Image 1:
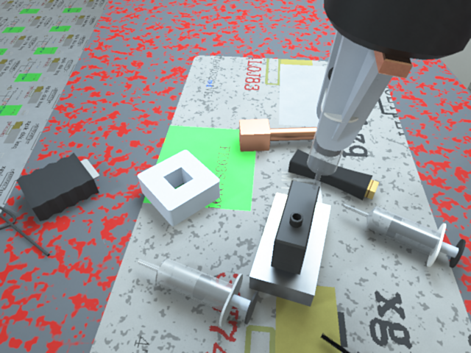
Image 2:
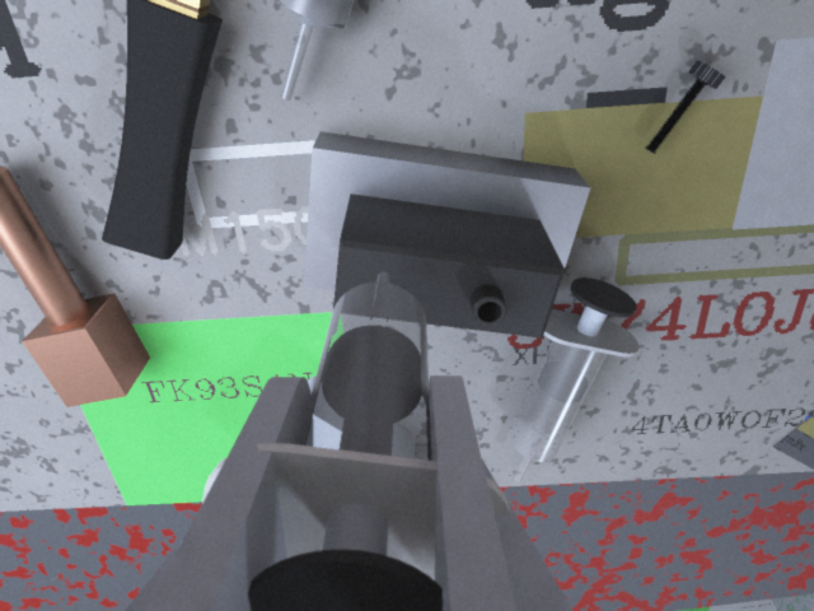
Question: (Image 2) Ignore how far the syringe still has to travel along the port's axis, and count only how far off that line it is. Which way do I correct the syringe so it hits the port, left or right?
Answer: right
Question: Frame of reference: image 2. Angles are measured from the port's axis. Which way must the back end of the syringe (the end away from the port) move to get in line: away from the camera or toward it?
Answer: Away from the camera
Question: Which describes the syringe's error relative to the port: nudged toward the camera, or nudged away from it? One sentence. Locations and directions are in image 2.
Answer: It's nudged toward the camera.
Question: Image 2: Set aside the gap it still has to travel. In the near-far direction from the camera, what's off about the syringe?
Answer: It's too near the camera.
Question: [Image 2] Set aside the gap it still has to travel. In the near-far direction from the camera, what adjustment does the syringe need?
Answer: Move it farther from the camera.
